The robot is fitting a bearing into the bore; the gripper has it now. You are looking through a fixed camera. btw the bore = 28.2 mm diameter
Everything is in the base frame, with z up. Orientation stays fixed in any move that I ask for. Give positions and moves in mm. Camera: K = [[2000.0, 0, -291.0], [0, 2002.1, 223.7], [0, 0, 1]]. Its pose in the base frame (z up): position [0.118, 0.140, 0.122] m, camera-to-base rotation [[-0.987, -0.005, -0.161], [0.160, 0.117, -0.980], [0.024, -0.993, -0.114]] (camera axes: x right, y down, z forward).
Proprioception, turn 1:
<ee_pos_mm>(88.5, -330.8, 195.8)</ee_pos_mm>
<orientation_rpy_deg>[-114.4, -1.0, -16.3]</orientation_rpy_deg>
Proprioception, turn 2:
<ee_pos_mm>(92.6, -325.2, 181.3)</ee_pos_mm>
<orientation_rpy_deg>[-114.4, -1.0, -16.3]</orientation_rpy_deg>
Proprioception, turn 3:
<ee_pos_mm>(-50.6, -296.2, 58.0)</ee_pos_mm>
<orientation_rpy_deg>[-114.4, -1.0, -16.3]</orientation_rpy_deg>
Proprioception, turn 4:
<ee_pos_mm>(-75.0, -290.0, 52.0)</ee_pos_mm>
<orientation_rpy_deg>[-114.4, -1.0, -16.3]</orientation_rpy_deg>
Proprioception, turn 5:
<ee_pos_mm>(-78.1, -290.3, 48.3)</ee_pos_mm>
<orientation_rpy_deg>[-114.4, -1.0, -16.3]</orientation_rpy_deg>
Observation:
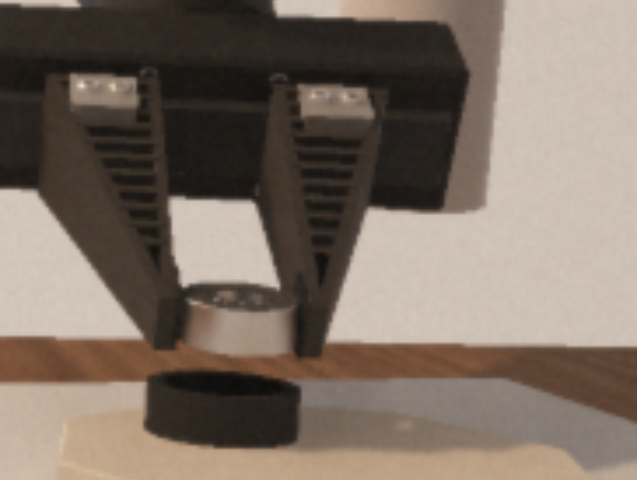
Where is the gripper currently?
(-78.1, -290.3, 48.3)
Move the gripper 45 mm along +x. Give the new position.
(-33.1, -290.3, 48.3)
